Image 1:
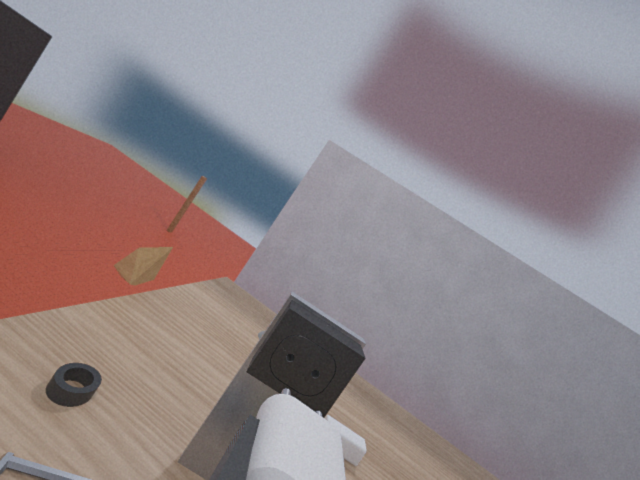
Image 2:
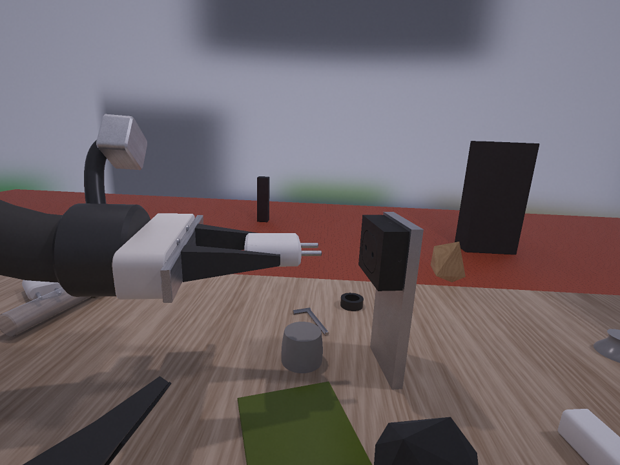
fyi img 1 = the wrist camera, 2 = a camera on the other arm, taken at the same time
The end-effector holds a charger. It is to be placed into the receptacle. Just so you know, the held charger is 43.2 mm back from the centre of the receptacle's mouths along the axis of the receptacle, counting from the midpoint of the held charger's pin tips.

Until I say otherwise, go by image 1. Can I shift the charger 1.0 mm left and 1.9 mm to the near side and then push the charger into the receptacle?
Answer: No. That move goes the wrong way. Turn the charger 2 degrees counterclockwise, as seen from its back end. Move the charger 1.0 mm left and 1.9 mm to the far side. Then slide it straight in.

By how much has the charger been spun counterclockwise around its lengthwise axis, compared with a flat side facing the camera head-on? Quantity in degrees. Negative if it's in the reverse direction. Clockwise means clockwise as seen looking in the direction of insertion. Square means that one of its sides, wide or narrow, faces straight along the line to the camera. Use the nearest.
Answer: -31

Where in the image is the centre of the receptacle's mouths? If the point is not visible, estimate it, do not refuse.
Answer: [302, 365]

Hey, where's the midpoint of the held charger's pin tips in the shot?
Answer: [301, 403]

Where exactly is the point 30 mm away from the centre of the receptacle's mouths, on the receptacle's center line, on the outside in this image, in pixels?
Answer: [300, 392]

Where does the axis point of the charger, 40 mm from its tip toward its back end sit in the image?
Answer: [296, 467]

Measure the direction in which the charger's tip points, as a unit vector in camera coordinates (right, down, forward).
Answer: [0.00, -0.05, 1.00]

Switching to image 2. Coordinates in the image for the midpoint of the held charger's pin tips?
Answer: [319, 249]

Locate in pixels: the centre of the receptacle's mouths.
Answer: [369, 251]

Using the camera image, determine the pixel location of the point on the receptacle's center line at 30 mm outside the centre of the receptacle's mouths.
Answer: [334, 251]

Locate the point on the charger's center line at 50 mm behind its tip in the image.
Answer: [259, 249]

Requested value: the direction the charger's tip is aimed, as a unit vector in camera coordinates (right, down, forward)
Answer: [0.99, 0.00, 0.13]

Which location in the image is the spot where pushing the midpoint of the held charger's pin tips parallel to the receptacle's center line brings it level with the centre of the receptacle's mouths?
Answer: [369, 248]

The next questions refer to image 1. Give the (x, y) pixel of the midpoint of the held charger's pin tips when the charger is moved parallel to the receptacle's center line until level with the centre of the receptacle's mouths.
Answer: [304, 363]

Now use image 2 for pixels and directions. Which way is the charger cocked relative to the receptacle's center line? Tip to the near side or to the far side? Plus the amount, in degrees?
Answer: Near side, 1 degree
